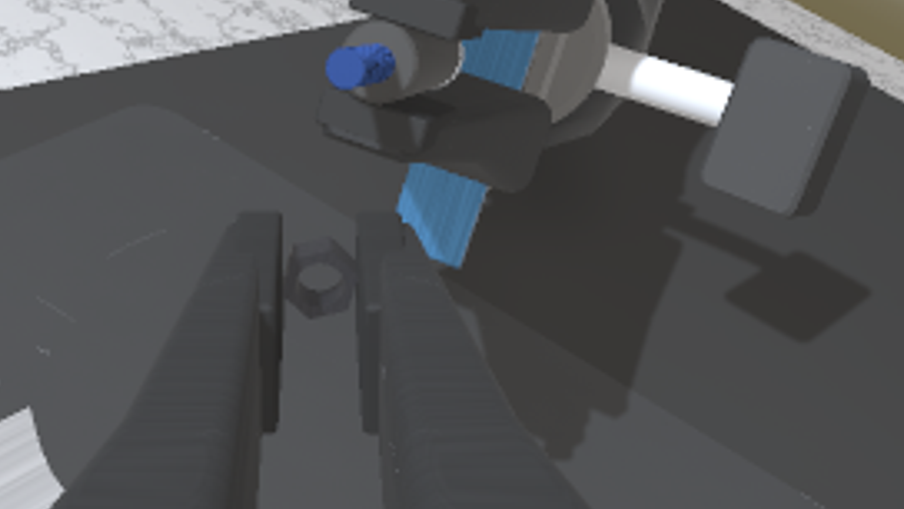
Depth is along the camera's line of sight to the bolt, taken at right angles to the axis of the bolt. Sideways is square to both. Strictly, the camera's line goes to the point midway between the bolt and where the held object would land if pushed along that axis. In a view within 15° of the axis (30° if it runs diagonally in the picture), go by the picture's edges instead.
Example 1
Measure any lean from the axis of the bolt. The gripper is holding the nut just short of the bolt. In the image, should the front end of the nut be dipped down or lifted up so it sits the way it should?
down

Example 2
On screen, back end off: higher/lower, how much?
Lower, 19°

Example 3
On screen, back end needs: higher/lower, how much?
Higher, 19°

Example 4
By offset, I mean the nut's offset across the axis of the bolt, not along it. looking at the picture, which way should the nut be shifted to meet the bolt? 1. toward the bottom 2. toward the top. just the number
2

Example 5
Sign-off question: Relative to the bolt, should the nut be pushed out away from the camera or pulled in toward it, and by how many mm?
In toward the camera, 15.1 mm

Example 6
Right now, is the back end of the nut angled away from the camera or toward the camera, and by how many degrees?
Toward the camera, 9 degrees

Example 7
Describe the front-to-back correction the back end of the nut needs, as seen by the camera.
Leaning away from the camera
